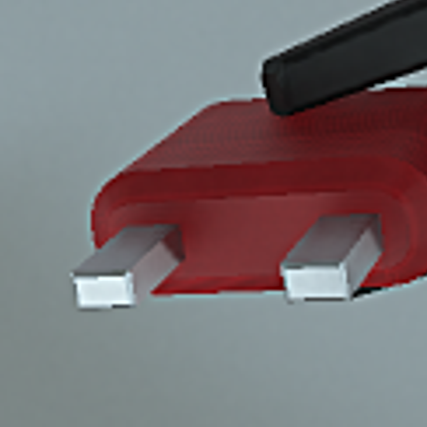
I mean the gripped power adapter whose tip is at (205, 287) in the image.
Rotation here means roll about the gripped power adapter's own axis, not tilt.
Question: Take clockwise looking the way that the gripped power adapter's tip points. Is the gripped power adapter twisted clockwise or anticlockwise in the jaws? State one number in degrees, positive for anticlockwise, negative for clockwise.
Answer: 9.3
